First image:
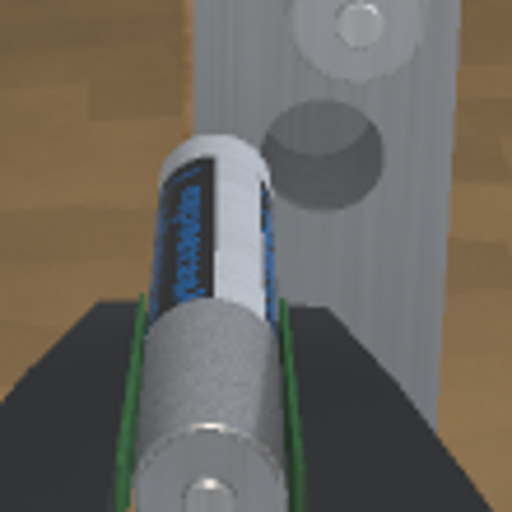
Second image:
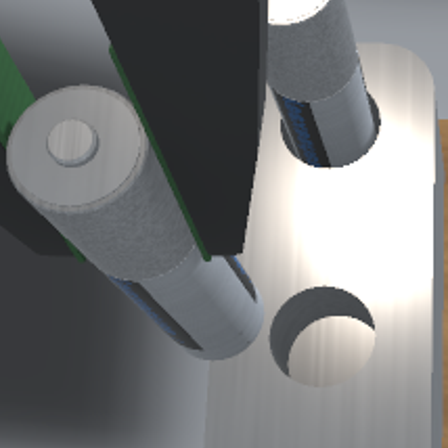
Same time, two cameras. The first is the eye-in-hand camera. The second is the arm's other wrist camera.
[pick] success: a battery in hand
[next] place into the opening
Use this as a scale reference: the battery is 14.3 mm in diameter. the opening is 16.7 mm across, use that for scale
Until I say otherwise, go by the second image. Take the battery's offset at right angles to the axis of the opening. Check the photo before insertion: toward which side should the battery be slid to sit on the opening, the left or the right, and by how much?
The right, 14 mm
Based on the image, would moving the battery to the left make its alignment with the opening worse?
Yes
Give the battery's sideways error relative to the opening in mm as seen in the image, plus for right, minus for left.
-14 mm
